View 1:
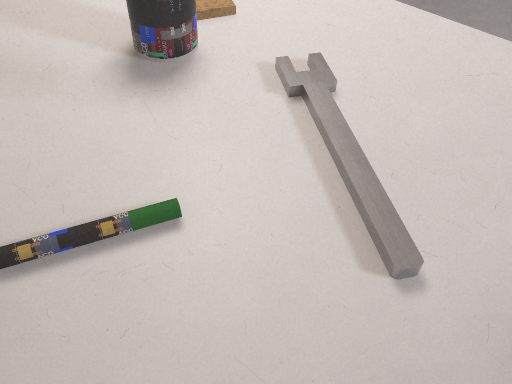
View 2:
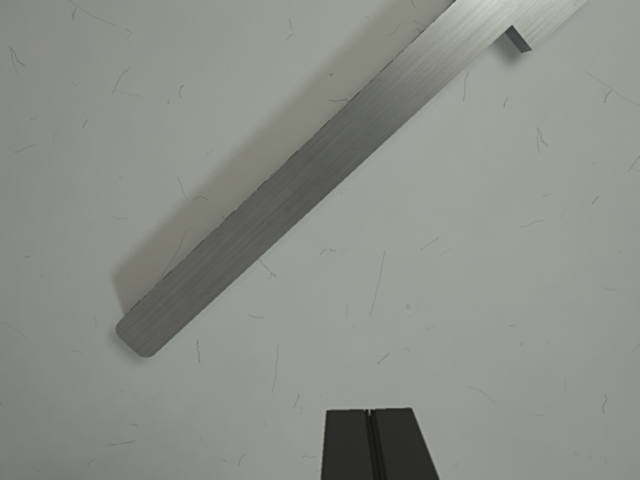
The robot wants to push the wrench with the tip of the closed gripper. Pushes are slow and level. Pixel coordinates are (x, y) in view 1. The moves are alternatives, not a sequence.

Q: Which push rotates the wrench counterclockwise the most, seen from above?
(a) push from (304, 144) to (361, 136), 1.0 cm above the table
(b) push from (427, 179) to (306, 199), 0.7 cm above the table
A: (a)

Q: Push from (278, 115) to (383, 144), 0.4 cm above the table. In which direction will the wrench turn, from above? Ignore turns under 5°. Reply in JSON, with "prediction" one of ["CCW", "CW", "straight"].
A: {"prediction": "CW"}

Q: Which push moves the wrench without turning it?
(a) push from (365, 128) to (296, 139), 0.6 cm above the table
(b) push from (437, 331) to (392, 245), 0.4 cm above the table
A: (b)

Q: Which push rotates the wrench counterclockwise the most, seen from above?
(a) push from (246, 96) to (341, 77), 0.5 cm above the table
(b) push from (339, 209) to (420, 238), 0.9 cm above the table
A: (b)
